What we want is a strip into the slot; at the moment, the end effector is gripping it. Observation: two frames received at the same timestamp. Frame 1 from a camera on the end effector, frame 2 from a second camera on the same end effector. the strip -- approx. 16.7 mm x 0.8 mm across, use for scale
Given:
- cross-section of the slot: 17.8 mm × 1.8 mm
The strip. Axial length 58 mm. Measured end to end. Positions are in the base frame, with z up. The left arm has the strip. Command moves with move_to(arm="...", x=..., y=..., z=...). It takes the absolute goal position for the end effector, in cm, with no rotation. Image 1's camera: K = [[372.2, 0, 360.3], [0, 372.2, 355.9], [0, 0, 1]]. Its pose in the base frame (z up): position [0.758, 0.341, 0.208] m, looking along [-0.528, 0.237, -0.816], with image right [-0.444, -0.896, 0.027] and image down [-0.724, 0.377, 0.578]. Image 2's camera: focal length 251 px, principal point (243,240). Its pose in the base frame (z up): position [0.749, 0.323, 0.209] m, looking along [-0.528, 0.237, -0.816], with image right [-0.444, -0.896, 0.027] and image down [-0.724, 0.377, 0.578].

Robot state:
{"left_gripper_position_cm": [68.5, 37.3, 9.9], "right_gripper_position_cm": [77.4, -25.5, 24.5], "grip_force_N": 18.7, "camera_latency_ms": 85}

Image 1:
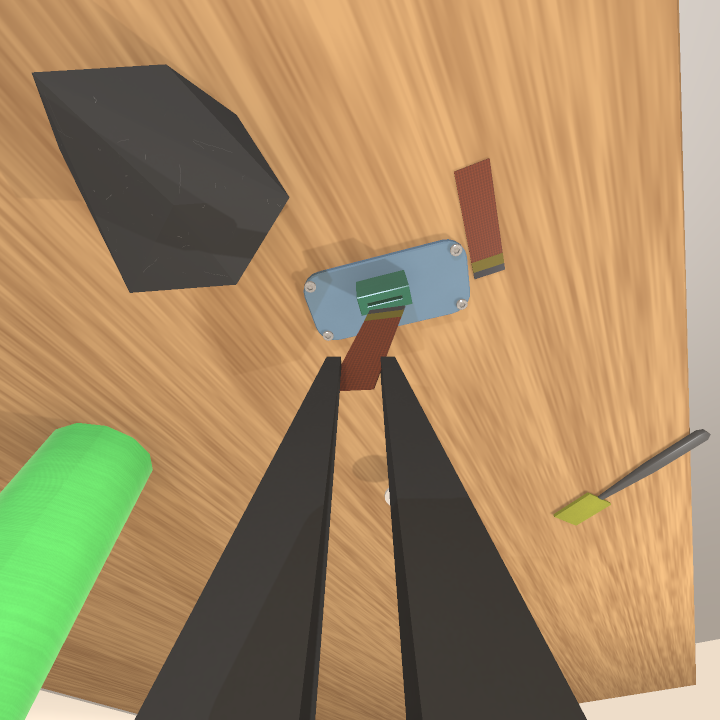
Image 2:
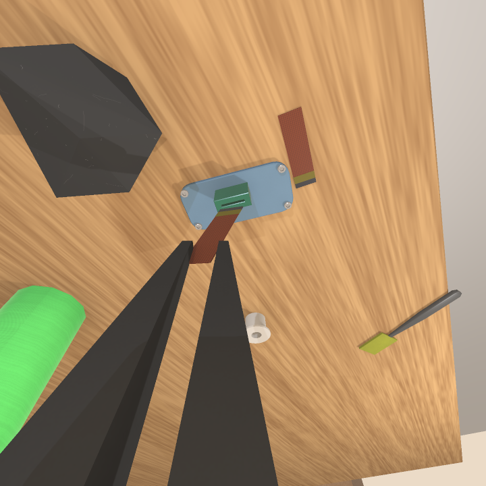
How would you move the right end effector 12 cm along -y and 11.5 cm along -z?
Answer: move_to(arm="right", x=77.4, y=-37.5, z=13.0)
